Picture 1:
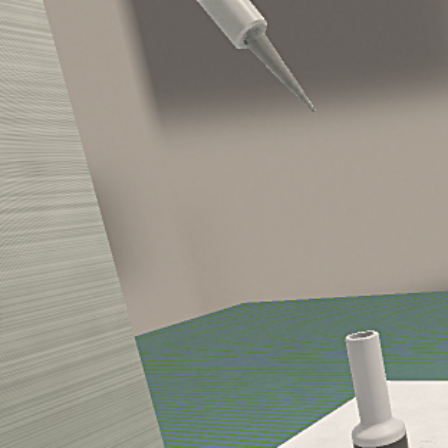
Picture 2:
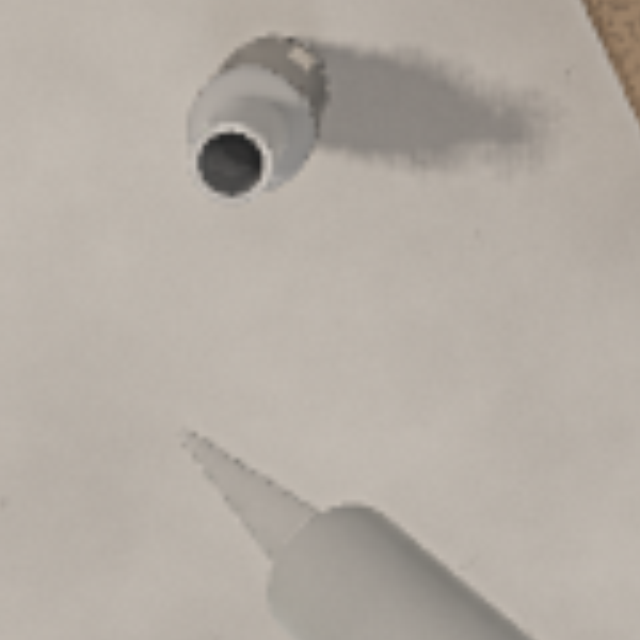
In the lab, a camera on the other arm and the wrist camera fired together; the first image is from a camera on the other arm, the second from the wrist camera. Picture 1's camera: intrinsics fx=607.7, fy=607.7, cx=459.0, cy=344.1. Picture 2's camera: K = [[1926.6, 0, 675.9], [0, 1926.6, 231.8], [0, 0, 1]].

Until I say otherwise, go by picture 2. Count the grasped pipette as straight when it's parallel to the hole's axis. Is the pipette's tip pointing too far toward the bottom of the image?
No

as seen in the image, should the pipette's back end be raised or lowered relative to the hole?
it should be raised.

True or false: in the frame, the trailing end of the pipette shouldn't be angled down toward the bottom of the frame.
True

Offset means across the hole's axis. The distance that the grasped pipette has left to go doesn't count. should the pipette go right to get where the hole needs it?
no

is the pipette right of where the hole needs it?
yes

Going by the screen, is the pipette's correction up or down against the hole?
The correction is up on the screen.

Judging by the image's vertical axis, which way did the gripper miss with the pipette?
Down

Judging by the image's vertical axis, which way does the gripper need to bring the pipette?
Up

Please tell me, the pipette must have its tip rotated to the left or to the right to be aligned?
To the right.
